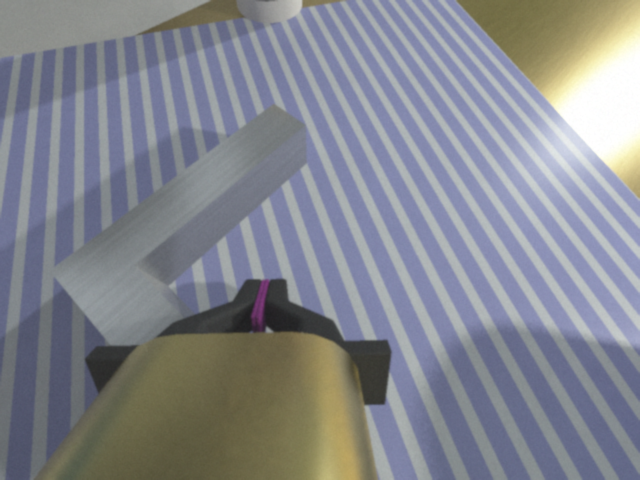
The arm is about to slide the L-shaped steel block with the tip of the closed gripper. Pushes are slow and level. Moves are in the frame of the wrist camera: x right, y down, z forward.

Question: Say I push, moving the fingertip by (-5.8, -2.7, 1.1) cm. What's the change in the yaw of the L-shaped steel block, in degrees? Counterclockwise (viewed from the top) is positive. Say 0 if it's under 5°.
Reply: -43
